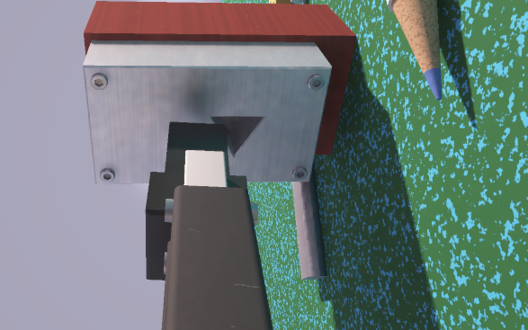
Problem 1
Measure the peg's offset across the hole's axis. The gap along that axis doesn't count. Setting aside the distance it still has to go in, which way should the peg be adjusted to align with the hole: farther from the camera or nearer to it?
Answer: Farther

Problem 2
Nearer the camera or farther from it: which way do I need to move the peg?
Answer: Farther from it.

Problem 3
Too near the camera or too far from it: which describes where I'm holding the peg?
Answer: Too near the camera.

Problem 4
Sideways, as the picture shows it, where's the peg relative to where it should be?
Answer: Too far left

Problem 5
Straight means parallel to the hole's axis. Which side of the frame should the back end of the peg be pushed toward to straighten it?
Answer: Right

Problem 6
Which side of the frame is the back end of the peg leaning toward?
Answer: Left

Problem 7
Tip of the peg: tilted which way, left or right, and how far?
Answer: 4° to the right
